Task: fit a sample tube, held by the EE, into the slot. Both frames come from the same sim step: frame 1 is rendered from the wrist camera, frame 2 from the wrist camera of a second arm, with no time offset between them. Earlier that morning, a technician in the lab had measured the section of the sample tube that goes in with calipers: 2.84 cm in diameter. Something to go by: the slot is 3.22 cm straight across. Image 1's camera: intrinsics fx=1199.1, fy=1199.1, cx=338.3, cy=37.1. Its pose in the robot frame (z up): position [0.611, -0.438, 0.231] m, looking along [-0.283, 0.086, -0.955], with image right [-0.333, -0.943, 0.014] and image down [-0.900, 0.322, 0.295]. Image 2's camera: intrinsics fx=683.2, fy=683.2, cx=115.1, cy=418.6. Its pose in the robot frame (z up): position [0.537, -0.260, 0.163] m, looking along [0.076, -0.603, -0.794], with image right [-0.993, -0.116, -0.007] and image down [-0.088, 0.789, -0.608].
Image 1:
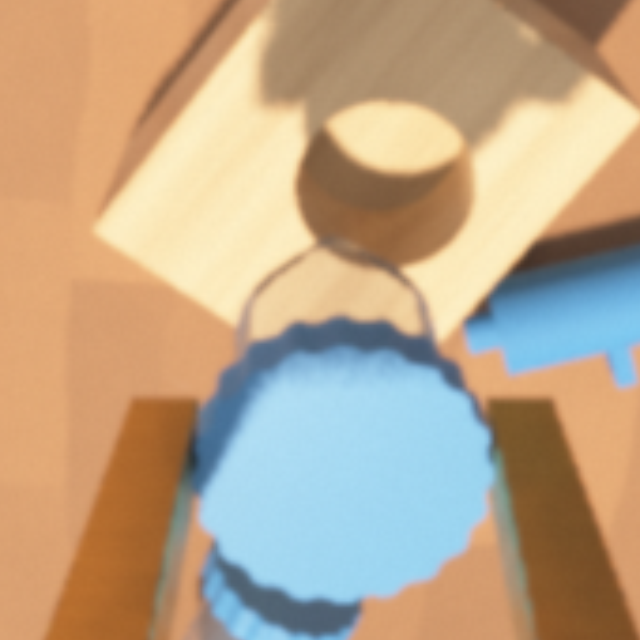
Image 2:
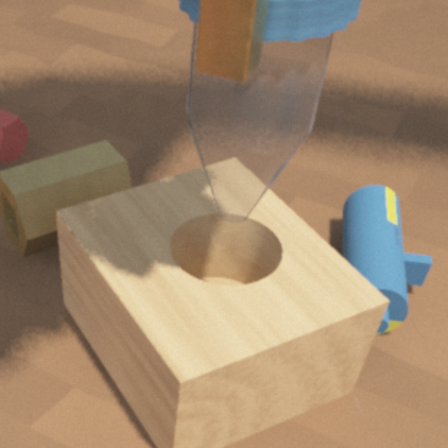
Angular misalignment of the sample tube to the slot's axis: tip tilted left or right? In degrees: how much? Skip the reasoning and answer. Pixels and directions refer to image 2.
0°
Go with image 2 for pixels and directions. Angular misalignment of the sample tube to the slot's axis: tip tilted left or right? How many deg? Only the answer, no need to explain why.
0°
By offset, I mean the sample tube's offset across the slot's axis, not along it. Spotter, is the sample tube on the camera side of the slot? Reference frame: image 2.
Yes
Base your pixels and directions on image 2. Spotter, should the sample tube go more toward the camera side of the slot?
No
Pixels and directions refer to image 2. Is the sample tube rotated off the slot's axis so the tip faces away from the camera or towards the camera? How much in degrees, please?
1° towards
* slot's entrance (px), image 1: (385, 188)
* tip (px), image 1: (330, 255)
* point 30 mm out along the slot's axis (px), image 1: (395, 270)
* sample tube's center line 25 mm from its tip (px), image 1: (335, 337)
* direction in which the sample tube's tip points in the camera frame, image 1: [-0.03, -0.29, 0.96]
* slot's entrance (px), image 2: (225, 247)
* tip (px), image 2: (233, 214)
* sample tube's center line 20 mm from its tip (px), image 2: (245, 140)
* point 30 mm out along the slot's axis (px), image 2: (240, 150)
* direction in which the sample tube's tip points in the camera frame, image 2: [0.00, 0.62, 0.78]
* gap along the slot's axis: 18.5 mm
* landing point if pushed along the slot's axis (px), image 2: (224, 271)
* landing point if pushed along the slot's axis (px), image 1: (329, 206)
